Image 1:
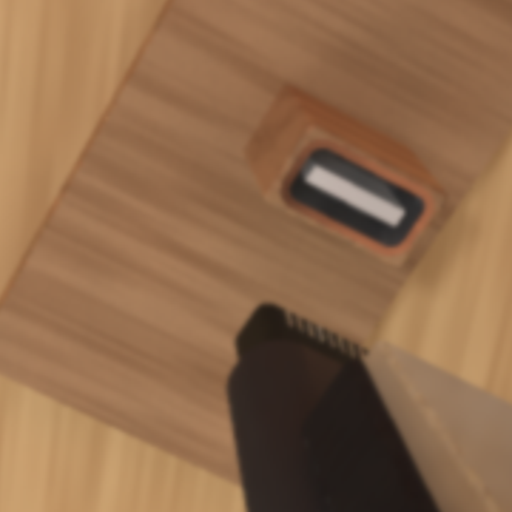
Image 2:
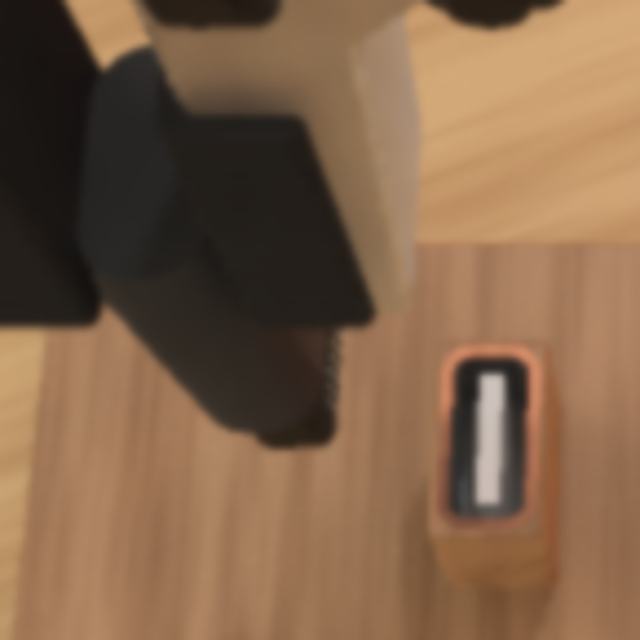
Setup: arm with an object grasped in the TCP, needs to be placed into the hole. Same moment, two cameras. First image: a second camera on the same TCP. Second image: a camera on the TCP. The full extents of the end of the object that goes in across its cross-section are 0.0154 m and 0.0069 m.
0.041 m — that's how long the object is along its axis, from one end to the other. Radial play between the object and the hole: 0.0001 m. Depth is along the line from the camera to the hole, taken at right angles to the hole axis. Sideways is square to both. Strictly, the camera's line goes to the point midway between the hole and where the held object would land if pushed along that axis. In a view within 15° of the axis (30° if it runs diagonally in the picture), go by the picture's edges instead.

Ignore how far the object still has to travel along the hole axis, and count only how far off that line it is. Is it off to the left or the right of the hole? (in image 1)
left
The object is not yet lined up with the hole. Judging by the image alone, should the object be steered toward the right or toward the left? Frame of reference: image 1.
Toward the right
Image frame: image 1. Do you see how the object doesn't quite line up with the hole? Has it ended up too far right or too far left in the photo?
It's ended up too far left.
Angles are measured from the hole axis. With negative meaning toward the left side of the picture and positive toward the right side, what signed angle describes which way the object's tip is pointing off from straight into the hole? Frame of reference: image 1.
+4°
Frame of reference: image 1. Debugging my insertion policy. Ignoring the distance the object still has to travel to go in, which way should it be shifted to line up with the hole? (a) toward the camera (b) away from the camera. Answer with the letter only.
a
